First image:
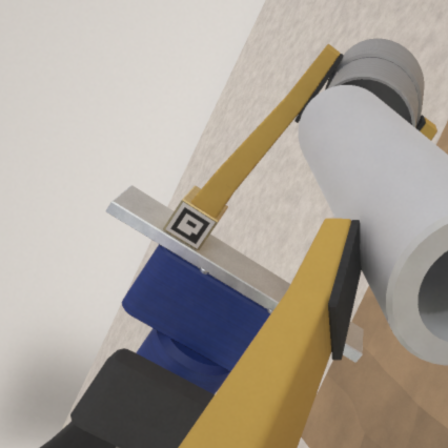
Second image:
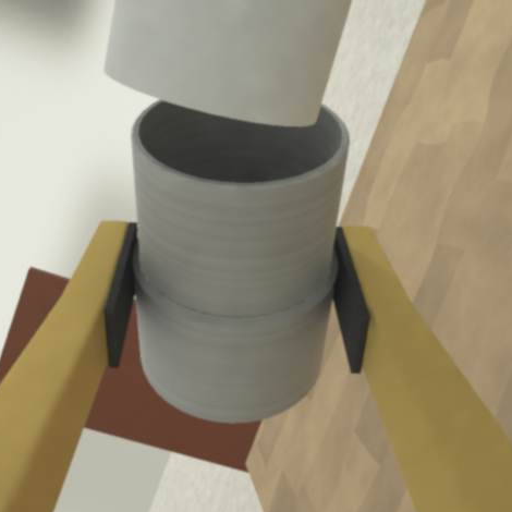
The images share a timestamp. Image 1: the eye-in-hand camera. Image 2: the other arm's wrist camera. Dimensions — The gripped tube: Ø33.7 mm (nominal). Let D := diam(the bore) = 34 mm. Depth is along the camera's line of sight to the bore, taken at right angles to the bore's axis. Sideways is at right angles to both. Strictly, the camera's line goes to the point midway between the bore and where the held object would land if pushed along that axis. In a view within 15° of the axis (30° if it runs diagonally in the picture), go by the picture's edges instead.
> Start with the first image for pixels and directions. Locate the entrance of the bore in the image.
(365, 125)
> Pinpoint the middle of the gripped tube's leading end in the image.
(345, 133)
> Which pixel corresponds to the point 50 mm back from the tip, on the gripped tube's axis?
(380, 176)
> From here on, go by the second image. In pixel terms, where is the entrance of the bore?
(240, 128)
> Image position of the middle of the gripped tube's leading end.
(211, 93)
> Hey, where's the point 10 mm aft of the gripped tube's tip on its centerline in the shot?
(226, 26)
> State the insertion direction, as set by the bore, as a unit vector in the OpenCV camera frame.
[-0.01, 0.77, 0.63]
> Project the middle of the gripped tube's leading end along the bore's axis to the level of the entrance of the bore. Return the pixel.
(210, 138)
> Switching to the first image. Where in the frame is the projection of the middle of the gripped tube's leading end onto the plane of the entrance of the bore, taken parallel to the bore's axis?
(348, 125)
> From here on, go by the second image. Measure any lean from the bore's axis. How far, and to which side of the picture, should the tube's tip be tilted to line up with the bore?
12.3° to the right
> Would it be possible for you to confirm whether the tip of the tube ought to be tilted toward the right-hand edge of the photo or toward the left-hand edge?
It ought to be tilted toward the right-hand edge.
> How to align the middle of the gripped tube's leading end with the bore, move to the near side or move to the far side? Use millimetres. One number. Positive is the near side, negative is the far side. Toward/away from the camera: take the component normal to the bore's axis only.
-4
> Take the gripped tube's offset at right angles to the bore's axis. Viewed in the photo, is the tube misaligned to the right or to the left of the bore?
Left
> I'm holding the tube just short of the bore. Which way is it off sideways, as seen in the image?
Left.
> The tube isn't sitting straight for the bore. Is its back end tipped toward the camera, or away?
Away
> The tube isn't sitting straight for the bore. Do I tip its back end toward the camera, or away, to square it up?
Toward
